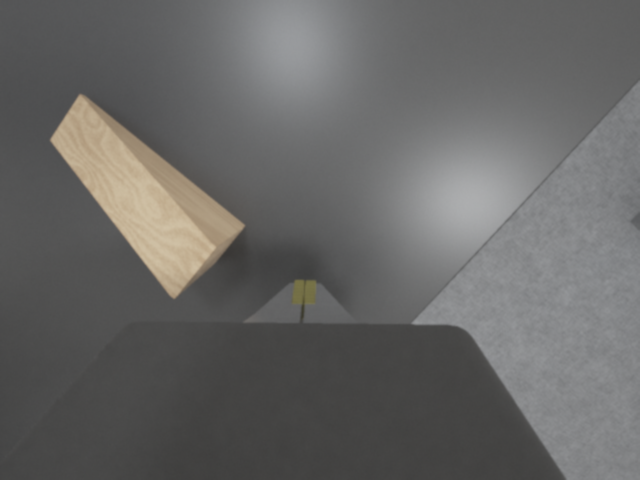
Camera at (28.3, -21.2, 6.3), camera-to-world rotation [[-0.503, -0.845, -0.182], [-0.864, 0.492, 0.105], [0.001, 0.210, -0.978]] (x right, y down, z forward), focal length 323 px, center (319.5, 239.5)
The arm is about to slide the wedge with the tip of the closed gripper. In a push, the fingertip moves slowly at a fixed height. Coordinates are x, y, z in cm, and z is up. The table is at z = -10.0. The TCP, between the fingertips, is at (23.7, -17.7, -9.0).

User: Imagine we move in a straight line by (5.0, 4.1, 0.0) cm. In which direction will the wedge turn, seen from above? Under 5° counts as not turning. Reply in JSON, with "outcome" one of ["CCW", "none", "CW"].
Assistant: {"outcome": "CW"}

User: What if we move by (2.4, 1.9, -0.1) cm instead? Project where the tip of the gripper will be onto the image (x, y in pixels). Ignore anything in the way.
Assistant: (247, 266)
